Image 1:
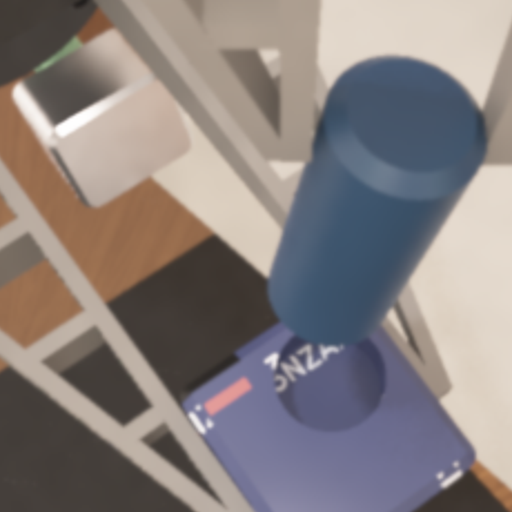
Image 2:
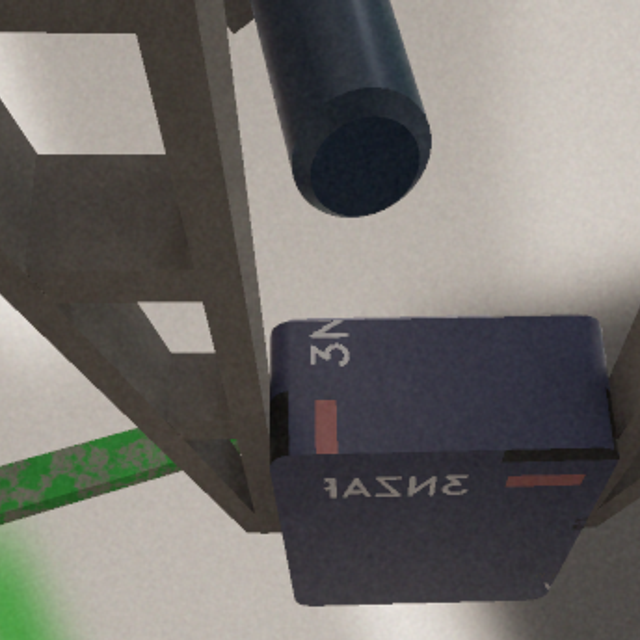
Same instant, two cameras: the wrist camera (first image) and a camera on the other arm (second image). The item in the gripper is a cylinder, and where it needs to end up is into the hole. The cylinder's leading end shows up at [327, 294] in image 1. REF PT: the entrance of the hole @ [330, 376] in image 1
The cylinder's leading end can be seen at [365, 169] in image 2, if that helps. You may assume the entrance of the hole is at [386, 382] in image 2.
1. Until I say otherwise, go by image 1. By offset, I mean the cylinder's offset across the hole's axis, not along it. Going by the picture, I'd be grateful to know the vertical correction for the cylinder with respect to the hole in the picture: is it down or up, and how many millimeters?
Down, 5.7 mm

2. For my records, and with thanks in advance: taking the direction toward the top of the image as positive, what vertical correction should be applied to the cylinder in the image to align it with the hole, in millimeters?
-5.7 mm

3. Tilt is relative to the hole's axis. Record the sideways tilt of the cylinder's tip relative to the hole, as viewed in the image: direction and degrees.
Left, 8°

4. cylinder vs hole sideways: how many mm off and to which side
2.0 mm, left

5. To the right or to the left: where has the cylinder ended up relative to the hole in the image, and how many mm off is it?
To the left, 2.0 mm

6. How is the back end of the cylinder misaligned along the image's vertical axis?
Tilted up

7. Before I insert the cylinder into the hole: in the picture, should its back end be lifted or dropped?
Dropped
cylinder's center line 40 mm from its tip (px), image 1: [397, 144]
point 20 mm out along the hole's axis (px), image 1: [337, 345]
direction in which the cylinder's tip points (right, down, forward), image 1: [-0.21, 0.38, 0.90]
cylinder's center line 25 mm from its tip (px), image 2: [326, 28]
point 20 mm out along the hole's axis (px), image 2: [380, 251]
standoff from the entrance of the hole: 27.2 mm
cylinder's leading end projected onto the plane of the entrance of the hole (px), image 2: [373, 350]
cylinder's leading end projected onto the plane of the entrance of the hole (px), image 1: [319, 343]

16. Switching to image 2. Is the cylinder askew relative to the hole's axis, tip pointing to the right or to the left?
right

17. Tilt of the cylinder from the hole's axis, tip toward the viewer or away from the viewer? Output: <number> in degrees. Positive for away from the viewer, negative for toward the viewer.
1
